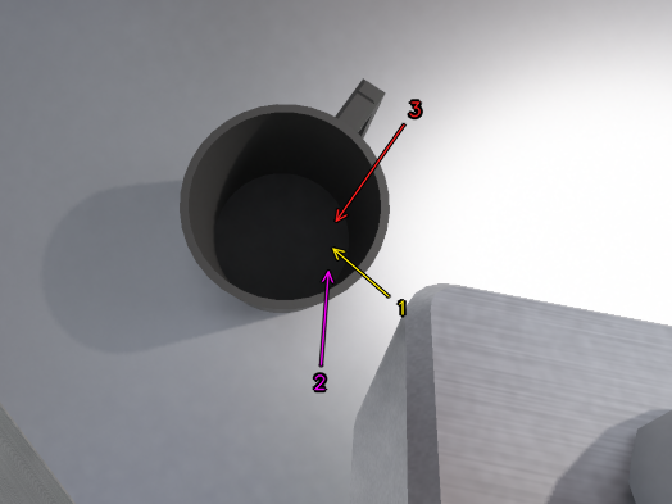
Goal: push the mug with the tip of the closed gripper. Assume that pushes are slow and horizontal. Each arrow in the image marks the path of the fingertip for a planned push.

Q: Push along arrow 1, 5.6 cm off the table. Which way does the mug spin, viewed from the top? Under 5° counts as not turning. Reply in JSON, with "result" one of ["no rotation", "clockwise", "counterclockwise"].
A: {"result": "no rotation"}
